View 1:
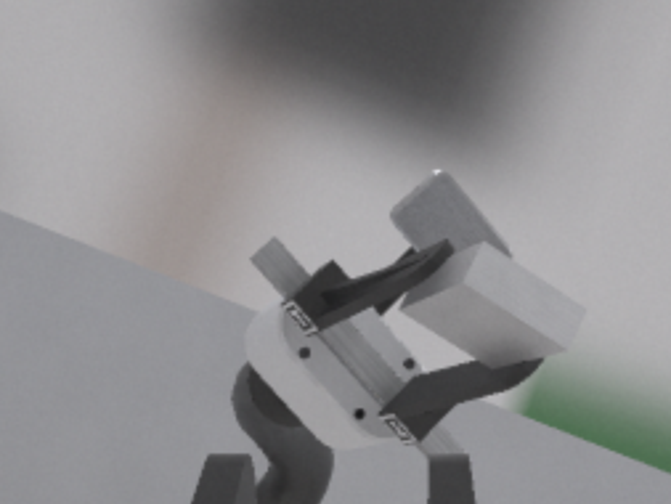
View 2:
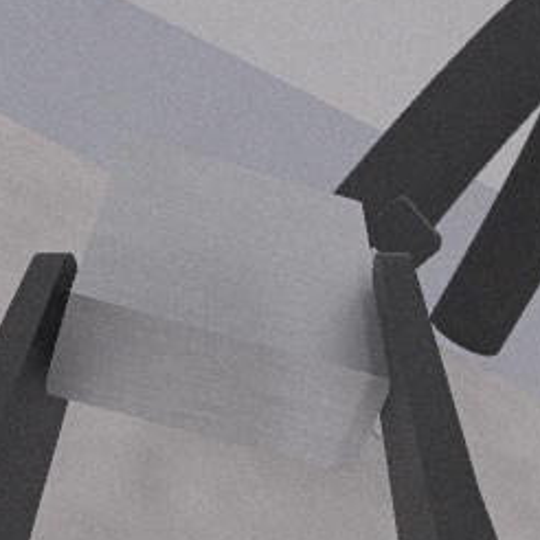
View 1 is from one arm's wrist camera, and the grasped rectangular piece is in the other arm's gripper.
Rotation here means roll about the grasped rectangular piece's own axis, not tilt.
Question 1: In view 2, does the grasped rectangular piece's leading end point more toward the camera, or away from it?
away
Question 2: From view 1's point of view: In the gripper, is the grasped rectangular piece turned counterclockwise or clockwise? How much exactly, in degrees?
counterclockwise, 18 deg
